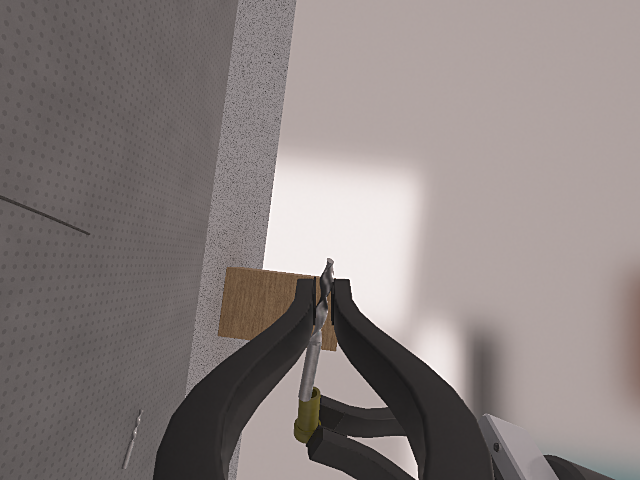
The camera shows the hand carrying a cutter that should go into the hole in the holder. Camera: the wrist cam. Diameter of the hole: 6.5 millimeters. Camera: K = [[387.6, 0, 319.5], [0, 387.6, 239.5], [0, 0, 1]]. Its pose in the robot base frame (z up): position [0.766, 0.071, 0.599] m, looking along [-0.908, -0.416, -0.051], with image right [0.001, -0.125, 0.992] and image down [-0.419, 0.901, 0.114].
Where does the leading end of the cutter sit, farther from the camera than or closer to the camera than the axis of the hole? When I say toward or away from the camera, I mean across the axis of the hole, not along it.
closer
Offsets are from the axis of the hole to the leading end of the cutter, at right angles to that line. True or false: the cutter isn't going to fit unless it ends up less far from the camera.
False
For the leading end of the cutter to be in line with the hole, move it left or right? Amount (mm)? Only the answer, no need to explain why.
2.2 mm right
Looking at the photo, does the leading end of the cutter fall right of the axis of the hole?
no
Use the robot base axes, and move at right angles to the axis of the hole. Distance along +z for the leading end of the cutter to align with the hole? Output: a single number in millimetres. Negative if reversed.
1.8
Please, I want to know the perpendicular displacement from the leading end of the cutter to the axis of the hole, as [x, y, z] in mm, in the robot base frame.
[-4.5, -4.4, 1.8]
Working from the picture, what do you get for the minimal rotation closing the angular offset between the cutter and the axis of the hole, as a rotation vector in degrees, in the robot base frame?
[4, 4, 1]
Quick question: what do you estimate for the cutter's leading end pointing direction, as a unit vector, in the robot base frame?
[-0.68, 0.73, -0.07]
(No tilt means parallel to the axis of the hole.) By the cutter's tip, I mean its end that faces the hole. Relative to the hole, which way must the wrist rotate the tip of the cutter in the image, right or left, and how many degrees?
Right, 6 degrees
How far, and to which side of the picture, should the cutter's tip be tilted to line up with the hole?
6° to the right
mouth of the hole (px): (309, 392)
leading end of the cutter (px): (304, 397)
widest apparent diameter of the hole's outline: 14 px
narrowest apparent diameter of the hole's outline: 10 px
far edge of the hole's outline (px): (310, 387)
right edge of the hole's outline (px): (317, 393)
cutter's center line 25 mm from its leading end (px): (313, 348)
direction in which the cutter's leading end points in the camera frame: [-0.16, 0.93, 0.32]
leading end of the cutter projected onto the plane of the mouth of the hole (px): (304, 402)
